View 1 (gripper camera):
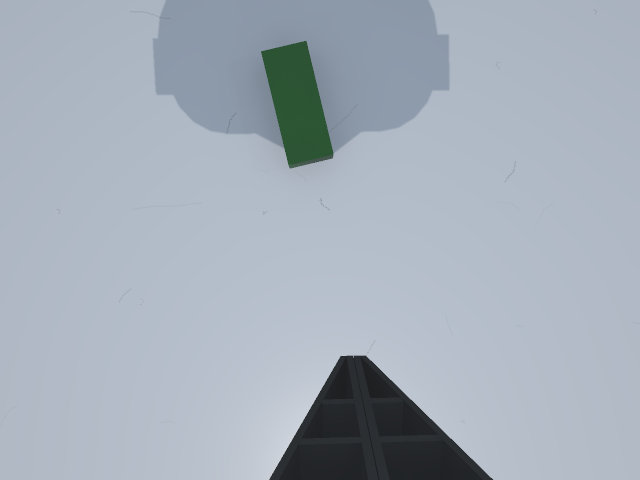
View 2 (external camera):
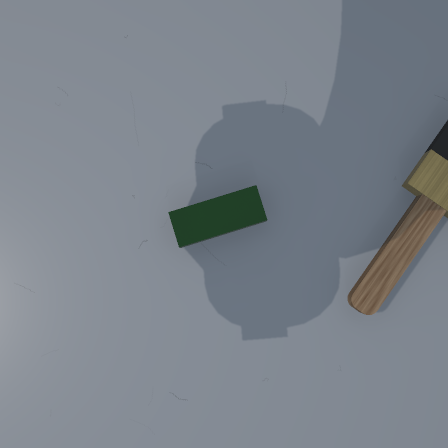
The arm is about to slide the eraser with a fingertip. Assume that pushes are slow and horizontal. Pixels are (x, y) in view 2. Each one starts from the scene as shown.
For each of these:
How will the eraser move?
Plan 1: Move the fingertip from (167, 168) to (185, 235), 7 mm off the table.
It slides, and turns counterclockwise by about 35° (seen from above).
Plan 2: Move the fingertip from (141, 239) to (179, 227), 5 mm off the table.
It slides along with almost no turn.
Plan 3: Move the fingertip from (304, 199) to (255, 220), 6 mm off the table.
It slides, and turns clockwise by about 15° (seen from above).
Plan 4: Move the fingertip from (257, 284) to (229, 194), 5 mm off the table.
It slides, and turns counterclockwise by about 30° (seen from above).
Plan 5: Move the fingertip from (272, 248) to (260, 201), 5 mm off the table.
It slides, and turns counterclockwise by about 35° (seen from above).
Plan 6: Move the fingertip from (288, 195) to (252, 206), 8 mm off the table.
It slides along with almost no turn.
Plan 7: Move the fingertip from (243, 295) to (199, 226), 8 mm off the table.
It slides, and turns clockwise by about 25° (seen from above).
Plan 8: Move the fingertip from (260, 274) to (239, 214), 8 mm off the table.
It slides, and turns counterclockwise by about 25° (seen from above).
